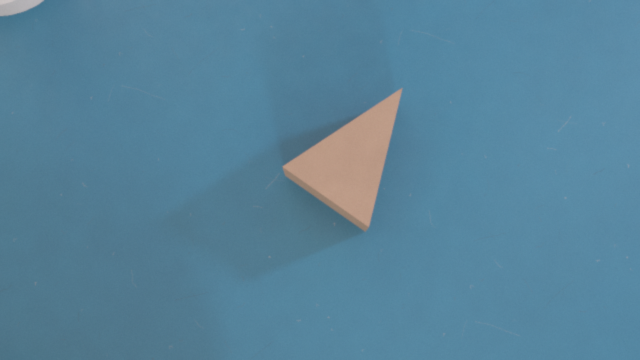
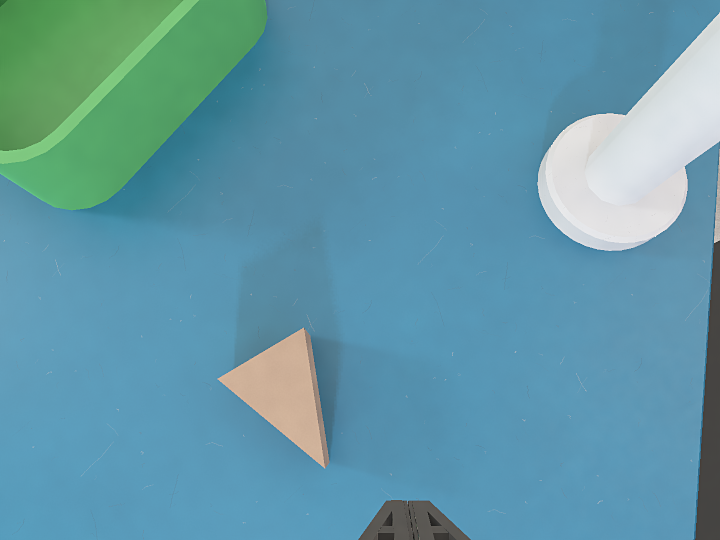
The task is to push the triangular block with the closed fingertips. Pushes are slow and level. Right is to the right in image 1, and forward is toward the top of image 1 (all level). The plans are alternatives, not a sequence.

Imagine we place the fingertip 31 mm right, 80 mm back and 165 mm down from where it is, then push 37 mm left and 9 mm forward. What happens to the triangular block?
It slides along with almost no turn.

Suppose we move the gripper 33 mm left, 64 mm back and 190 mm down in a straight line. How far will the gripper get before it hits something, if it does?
About 165 mm

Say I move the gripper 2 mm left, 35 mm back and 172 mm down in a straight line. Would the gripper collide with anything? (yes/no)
yes
